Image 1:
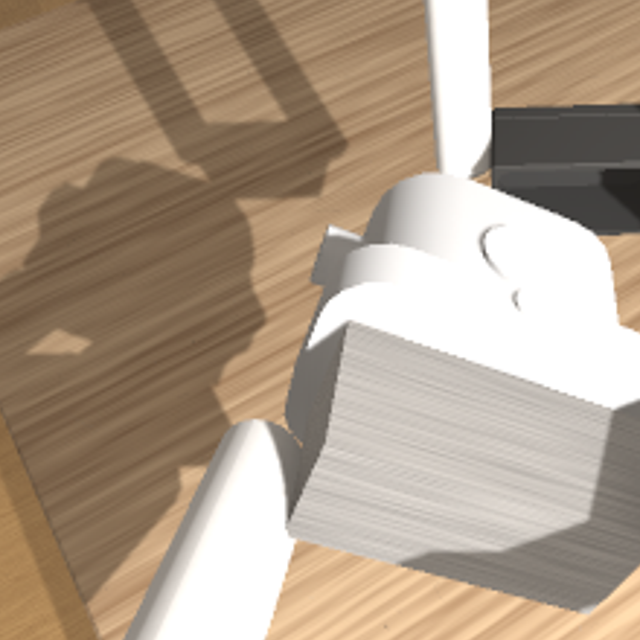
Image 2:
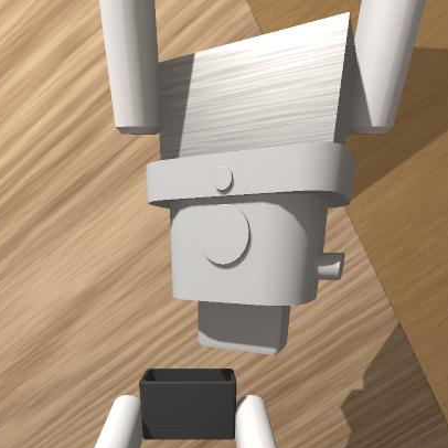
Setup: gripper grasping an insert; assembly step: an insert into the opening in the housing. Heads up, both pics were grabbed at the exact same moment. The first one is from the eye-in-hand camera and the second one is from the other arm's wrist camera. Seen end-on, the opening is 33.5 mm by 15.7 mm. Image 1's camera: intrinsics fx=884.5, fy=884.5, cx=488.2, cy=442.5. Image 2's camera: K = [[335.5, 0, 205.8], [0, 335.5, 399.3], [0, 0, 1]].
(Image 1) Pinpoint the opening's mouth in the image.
(575, 202)
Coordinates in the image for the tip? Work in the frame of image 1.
(482, 224)
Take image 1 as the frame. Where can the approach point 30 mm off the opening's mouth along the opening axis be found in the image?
(584, 294)
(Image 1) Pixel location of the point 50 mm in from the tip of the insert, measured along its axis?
(477, 395)
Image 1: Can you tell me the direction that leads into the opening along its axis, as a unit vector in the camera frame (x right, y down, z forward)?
[0.01, -0.77, 0.64]
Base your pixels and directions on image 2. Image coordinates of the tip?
(241, 346)
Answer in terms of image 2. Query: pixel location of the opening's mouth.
(188, 374)
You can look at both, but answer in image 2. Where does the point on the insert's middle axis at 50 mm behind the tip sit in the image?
(249, 187)
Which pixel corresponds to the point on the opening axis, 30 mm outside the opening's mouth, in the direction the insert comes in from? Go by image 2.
(187, 294)
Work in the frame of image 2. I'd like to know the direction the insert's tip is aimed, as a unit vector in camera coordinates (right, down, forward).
[0.00, 0.91, 0.40]
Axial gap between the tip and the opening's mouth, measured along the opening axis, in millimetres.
12 mm
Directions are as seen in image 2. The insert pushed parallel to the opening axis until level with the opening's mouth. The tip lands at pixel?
(240, 377)
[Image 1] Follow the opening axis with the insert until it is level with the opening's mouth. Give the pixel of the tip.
(483, 189)
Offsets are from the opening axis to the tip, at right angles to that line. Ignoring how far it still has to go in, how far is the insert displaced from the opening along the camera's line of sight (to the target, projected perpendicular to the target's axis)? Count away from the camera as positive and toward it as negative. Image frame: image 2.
-3 mm
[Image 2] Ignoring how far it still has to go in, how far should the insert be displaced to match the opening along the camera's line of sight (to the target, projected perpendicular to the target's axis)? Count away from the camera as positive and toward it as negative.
+3 mm
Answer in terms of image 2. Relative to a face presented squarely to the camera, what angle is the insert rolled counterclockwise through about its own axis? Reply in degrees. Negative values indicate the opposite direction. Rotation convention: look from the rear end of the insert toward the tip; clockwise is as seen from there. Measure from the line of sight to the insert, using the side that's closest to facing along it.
-20
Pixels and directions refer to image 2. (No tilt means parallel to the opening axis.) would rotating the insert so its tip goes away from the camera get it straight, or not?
no
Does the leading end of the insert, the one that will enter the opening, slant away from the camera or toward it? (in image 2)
away
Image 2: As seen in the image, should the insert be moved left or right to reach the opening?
Left
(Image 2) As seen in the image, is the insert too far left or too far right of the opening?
Too far right
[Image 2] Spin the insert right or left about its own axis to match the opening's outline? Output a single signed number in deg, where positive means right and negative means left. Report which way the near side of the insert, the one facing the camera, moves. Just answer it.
26
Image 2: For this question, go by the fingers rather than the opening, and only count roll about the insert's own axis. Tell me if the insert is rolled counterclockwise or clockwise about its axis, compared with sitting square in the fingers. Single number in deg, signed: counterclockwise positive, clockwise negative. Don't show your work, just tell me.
-26
